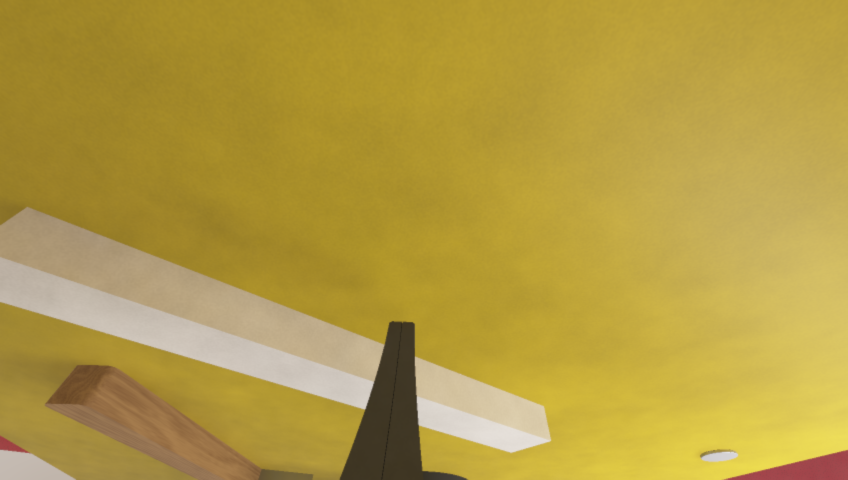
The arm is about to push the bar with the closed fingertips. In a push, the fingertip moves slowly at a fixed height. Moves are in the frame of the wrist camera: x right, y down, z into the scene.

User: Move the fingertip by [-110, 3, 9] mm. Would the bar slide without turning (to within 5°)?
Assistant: No

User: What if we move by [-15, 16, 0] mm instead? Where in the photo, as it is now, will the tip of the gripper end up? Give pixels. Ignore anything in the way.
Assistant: [361, 367]

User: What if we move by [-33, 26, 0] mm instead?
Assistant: [312, 395]

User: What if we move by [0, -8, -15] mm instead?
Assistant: [399, 313]

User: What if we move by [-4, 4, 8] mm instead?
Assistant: [394, 328]
